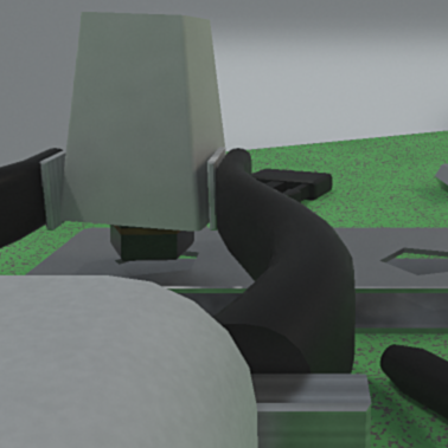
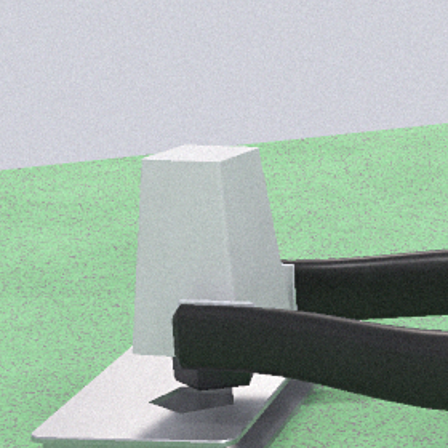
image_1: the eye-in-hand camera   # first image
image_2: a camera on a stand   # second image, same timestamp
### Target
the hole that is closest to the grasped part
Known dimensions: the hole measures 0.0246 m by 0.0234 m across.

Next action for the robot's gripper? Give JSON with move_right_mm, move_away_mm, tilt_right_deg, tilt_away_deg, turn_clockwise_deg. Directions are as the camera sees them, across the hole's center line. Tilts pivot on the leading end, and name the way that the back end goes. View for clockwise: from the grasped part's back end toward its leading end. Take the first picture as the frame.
{"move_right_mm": 1.8, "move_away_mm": 6.8, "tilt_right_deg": -2, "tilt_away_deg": 1, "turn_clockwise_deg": -8}
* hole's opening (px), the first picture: [158, 260]
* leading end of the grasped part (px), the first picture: [151, 249]
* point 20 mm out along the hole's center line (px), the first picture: [155, 193]
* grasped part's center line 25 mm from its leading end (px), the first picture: [150, 160]
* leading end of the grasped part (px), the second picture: [218, 379]
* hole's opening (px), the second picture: [195, 398]
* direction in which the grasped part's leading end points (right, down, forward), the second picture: [0.01, 0.95, 0.32]
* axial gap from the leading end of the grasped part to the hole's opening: 5.6 mm
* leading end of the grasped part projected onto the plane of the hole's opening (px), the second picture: [219, 399]
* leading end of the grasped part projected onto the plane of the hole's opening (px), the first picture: [152, 268]
